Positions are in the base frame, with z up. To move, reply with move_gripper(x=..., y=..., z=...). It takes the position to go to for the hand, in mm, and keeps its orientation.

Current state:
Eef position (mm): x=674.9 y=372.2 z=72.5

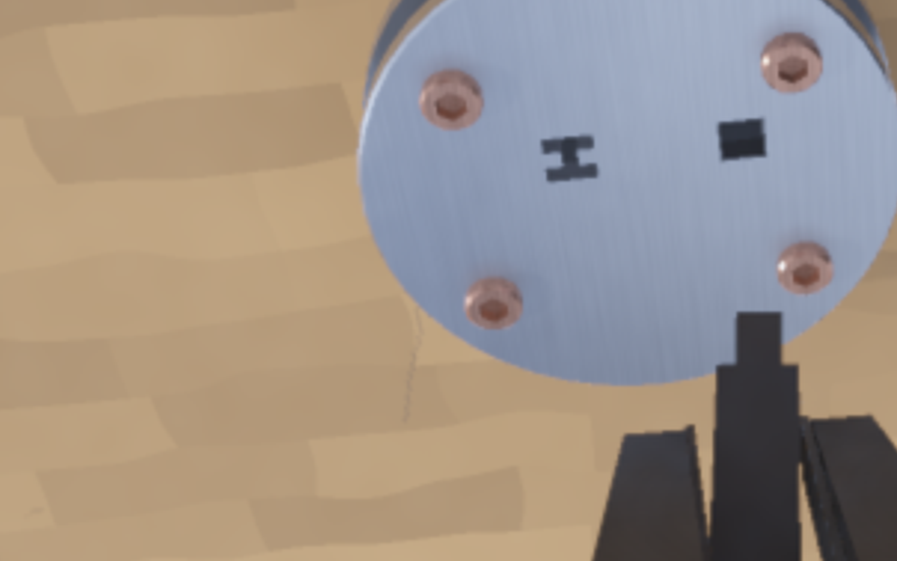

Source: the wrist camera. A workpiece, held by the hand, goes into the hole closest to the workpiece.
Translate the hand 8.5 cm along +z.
move_gripper(x=674.9, y=372.2, z=157.5)
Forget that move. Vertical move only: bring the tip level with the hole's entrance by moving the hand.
move_gripper(x=674.9, y=372.2, z=33.5)
